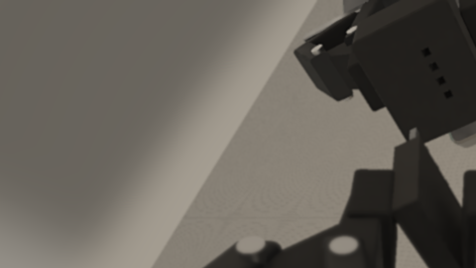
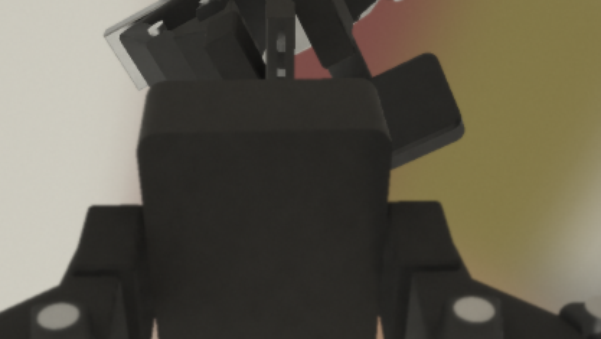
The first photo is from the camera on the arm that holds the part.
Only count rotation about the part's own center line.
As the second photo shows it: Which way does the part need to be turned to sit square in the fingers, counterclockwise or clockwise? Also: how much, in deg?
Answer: 28 degrees counterclockwise
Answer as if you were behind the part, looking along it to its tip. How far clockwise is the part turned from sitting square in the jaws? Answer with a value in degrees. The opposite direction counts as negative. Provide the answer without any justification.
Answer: -28
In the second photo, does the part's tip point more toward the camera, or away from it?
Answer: Toward
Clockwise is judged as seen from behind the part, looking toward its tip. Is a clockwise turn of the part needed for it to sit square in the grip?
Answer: Yes
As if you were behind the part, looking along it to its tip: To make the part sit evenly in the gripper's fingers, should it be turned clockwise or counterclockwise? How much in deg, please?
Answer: 28 degrees clockwise
